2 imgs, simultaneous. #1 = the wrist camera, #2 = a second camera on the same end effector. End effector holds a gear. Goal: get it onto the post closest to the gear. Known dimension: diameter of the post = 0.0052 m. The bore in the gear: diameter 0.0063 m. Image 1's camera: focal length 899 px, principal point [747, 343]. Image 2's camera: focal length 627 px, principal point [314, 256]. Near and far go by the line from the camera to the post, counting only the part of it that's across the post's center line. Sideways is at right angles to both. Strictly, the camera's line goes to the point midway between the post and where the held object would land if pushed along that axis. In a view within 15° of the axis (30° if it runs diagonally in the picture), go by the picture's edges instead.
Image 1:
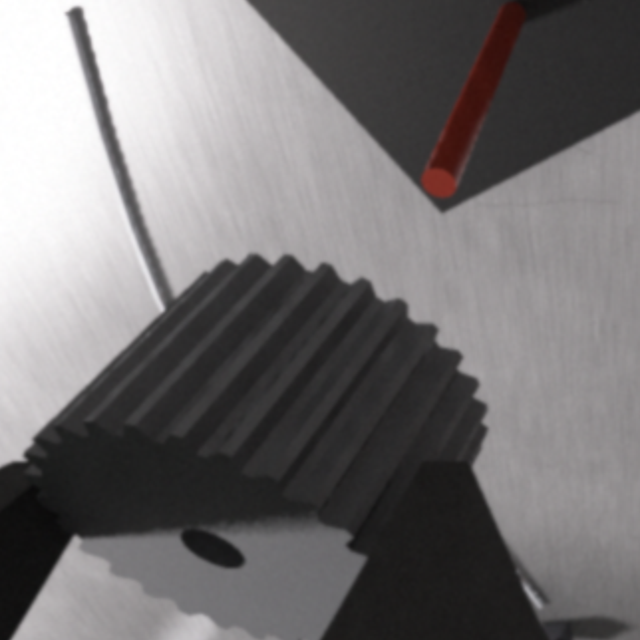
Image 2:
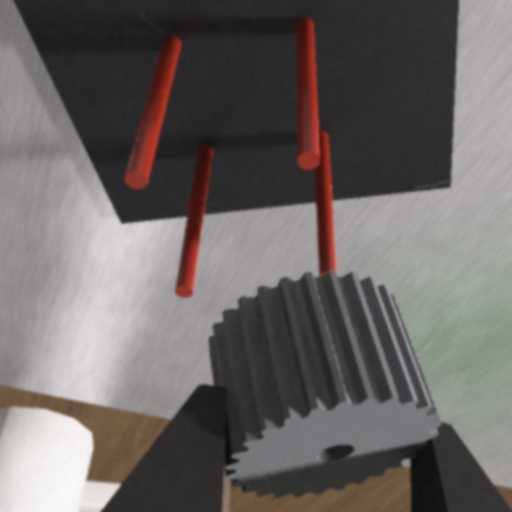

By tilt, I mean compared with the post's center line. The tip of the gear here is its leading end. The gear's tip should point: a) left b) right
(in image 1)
a
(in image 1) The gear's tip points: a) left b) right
b
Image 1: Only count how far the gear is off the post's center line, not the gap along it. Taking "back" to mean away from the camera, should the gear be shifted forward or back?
back
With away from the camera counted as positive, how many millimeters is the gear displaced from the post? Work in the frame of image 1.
-3.0 mm
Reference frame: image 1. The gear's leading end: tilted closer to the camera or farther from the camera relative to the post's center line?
Closer
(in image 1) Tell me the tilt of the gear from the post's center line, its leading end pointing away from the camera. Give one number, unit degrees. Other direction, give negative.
-7
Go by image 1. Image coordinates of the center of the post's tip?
[439, 183]
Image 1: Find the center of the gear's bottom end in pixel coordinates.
[339, 378]
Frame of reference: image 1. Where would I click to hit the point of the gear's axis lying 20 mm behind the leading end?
[234, 521]
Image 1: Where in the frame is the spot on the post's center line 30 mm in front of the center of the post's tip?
[384, 307]
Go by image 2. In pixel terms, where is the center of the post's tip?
[308, 160]
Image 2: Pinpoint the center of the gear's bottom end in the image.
[304, 331]
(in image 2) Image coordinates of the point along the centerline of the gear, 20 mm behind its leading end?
[330, 433]
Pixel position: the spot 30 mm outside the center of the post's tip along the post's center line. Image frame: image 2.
[311, 255]
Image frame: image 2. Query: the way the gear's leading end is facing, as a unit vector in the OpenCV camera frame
[-0.22, -0.75, 0.62]
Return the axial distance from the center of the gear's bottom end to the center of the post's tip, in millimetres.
46.4 mm
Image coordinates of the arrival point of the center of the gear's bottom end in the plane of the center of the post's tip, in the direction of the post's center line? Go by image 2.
[302, 170]
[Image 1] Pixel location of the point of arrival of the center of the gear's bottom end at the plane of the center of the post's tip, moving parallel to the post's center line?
[437, 164]
